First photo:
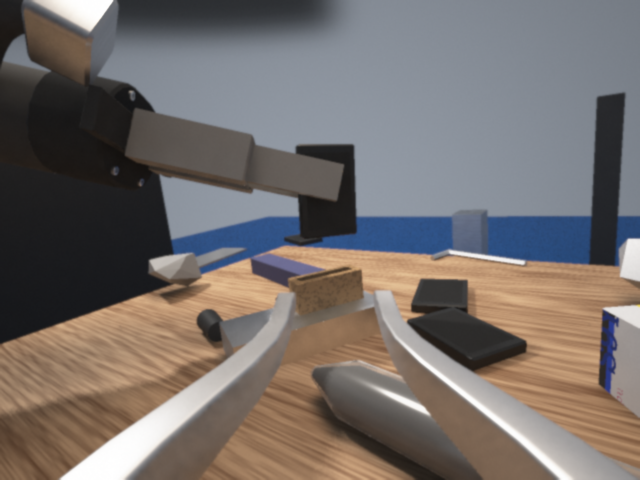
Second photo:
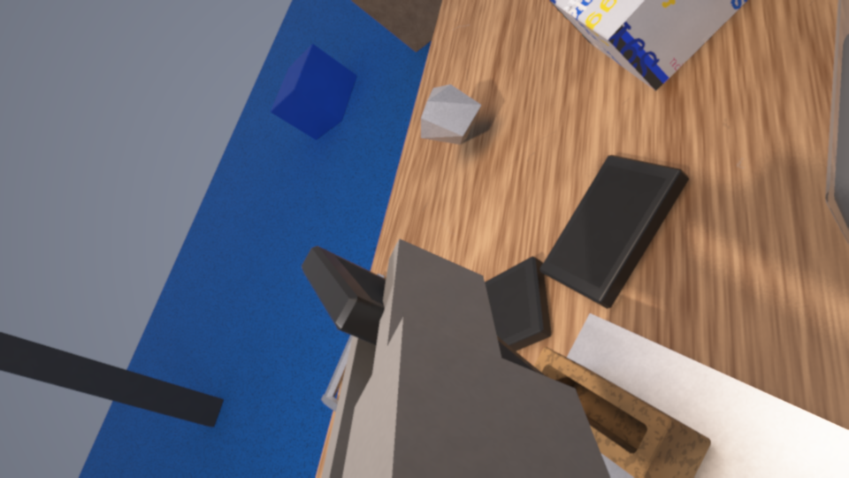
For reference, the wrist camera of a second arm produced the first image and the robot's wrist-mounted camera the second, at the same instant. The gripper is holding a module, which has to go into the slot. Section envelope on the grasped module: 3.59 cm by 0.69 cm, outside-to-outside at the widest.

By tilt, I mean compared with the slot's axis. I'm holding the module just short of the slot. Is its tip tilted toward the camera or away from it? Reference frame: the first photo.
Toward the camera.

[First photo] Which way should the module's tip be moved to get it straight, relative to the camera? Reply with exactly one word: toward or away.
away

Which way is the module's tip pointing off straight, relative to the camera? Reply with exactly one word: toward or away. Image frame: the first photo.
toward

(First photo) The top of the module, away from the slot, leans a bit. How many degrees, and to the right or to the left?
3° to the right

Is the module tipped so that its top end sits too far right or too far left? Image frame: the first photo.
right

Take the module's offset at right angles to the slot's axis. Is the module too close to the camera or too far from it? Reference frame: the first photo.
Too far

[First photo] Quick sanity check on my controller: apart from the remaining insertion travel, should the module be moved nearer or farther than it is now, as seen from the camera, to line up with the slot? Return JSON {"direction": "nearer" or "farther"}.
{"direction": "nearer"}

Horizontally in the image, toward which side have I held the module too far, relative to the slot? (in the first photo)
The right.
